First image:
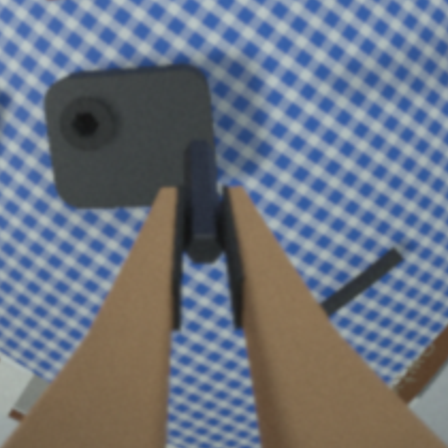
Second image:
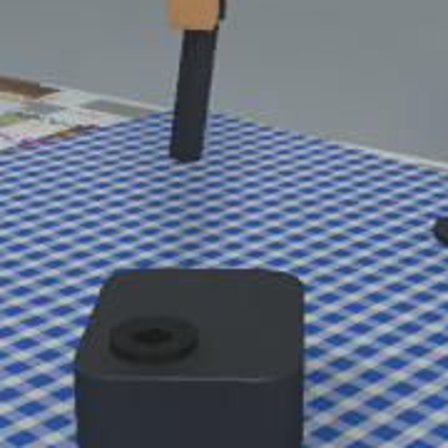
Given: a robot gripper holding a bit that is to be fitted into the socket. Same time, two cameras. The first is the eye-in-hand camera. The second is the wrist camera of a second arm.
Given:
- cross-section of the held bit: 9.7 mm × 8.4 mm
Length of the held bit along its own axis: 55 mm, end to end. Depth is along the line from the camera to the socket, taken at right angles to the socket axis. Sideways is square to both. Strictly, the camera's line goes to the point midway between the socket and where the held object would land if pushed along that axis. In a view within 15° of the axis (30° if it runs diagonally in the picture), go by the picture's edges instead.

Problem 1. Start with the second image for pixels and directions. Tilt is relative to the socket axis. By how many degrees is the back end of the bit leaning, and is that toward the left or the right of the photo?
8°, toward the right.
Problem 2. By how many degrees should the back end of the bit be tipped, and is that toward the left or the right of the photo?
8°, toward the left.
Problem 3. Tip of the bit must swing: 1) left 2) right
2
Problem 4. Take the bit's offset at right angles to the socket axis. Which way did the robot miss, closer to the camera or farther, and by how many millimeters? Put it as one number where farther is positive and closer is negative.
+42 mm
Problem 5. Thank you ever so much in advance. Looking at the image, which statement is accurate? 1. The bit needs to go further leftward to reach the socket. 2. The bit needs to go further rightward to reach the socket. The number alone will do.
1
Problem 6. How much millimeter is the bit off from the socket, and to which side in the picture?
9 mm to the right
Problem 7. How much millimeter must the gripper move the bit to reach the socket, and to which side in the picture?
9 mm to the left
